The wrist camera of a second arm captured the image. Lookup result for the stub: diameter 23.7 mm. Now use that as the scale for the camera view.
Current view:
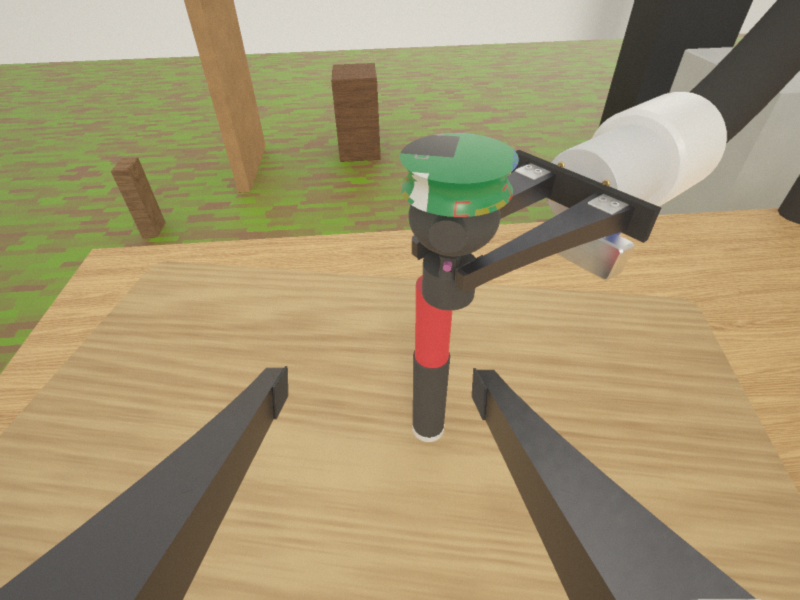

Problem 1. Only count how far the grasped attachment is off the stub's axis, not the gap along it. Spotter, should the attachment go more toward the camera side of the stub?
No
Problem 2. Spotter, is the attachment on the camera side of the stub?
Yes
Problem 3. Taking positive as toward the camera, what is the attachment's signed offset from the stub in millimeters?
+7.8 mm
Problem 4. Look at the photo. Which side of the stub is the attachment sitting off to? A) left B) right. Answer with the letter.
B
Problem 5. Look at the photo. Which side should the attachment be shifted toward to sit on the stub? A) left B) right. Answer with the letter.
A
